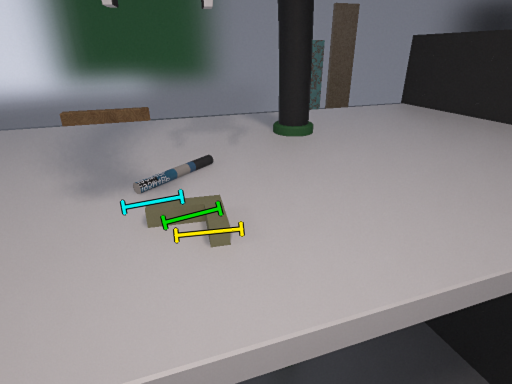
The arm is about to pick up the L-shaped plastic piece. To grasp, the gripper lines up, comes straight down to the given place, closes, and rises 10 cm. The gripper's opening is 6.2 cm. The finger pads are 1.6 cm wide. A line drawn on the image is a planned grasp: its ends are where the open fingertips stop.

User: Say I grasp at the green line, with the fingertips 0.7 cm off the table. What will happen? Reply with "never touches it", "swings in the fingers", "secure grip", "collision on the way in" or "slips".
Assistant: collision on the way in
